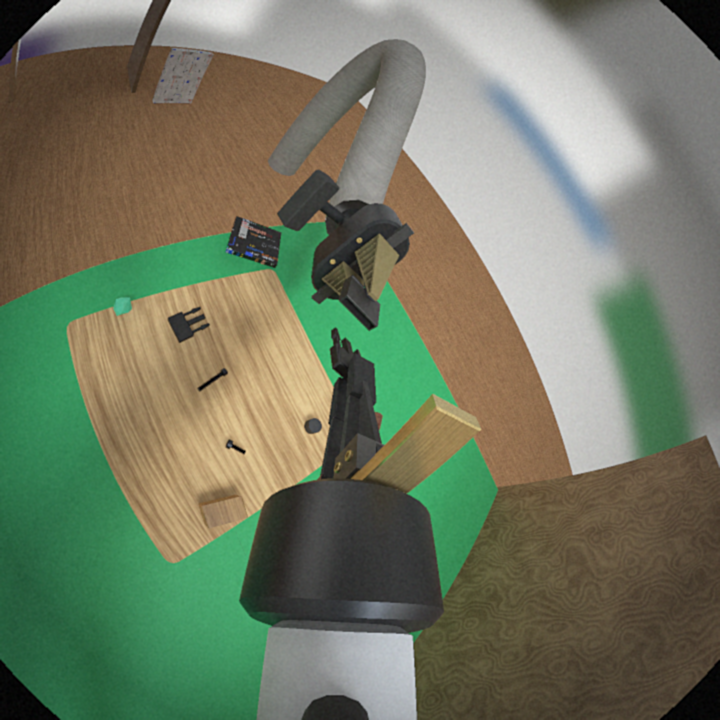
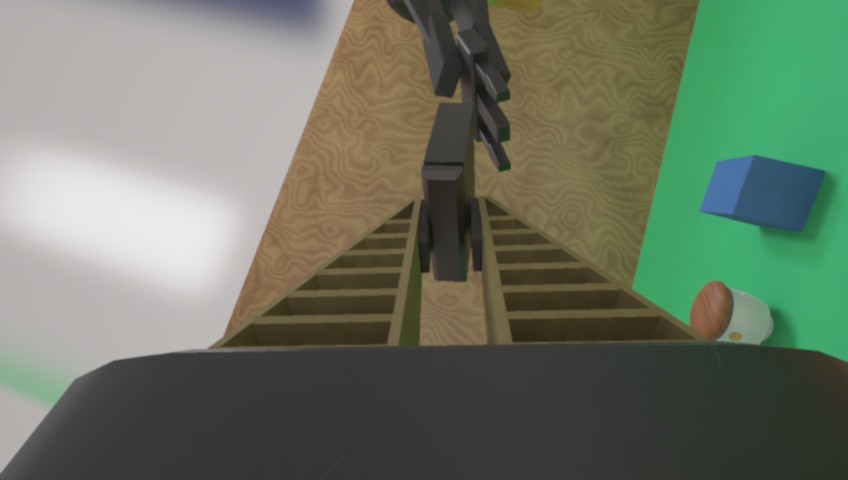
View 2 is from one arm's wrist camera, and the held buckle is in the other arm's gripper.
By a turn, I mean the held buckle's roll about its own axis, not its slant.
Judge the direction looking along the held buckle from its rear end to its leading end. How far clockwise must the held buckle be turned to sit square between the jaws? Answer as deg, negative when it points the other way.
-21
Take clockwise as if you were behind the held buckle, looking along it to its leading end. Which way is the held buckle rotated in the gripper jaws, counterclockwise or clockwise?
Clockwise
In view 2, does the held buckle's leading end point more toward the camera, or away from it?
Toward
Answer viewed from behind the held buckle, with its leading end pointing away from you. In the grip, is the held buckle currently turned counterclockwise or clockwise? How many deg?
21° clockwise
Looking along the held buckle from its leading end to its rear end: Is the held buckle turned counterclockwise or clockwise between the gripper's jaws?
Counterclockwise
